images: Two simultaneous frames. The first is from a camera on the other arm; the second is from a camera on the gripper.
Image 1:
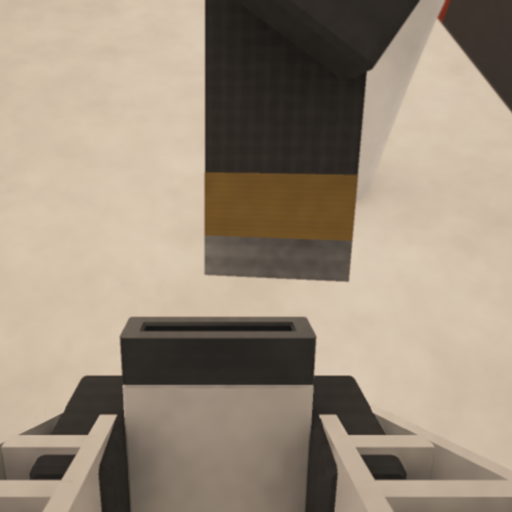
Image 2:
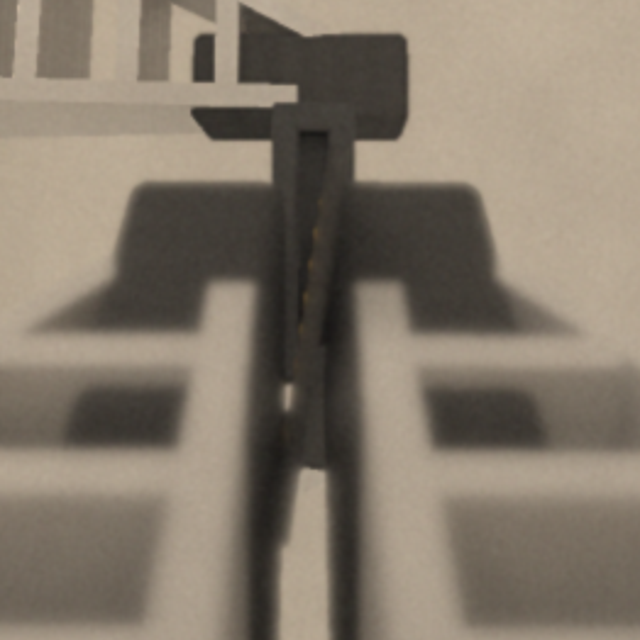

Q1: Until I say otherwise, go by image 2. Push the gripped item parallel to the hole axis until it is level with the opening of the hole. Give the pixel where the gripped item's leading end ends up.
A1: [311, 318]

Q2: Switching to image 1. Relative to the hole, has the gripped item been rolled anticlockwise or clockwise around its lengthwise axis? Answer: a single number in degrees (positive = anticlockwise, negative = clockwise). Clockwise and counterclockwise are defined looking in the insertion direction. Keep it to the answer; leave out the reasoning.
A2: -9

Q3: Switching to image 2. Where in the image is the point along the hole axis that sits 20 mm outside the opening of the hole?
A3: [315, 215]

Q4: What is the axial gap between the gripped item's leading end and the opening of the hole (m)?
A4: 0.005 m

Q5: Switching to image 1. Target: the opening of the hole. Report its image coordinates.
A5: [218, 326]

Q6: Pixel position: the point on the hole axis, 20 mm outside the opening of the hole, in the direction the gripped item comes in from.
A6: [218, 119]

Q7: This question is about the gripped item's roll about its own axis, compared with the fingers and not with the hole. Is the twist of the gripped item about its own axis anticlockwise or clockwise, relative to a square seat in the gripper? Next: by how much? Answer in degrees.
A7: clockwise, 9°

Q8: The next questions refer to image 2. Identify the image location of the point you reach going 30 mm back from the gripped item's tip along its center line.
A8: [310, 331]

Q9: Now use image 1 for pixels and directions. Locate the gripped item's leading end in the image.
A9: [275, 277]

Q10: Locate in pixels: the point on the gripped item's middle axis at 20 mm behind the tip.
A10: [284, 55]

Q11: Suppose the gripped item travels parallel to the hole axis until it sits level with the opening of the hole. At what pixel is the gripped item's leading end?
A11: [273, 327]

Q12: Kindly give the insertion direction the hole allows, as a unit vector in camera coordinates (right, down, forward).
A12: [0.00, 0.96, 0.28]

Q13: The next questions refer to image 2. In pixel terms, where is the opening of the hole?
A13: [313, 235]

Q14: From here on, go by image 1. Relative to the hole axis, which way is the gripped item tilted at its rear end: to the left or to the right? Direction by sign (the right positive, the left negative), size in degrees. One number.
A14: 0

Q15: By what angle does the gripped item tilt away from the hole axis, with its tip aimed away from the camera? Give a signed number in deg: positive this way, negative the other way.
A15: 0

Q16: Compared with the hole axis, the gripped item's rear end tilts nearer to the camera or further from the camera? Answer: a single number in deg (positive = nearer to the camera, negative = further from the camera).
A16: 0

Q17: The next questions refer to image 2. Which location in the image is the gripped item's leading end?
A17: [311, 319]

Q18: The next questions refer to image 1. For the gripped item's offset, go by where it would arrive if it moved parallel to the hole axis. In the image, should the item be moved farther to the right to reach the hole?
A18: No

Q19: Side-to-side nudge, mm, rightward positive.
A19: -6 mm

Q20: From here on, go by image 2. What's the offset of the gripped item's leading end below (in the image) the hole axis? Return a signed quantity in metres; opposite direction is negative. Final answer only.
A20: 0.006

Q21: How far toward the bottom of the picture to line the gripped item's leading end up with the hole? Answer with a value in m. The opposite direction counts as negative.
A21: -0.006

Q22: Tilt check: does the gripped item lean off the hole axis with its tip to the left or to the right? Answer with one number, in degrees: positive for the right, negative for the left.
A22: 0
